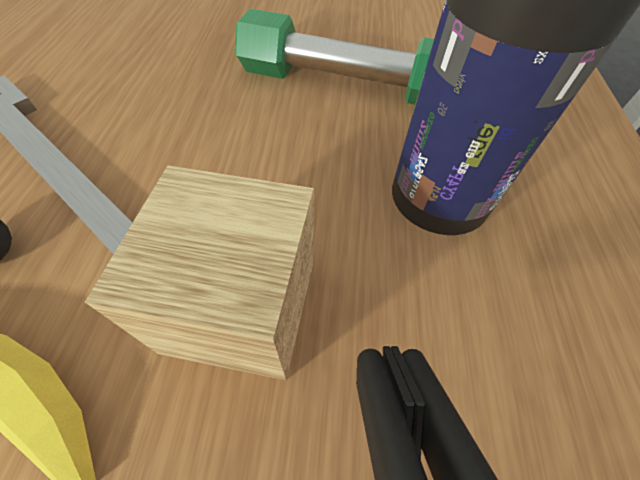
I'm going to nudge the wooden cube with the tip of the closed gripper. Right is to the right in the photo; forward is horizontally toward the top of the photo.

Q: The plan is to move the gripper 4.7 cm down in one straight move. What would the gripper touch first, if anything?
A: Nothing

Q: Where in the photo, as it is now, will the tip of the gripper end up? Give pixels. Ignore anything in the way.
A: (368, 394)

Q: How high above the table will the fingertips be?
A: 1.2 cm

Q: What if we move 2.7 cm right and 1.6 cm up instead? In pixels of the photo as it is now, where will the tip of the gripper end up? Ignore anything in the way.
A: (497, 355)

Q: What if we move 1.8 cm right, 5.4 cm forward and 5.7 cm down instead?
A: (391, 288)
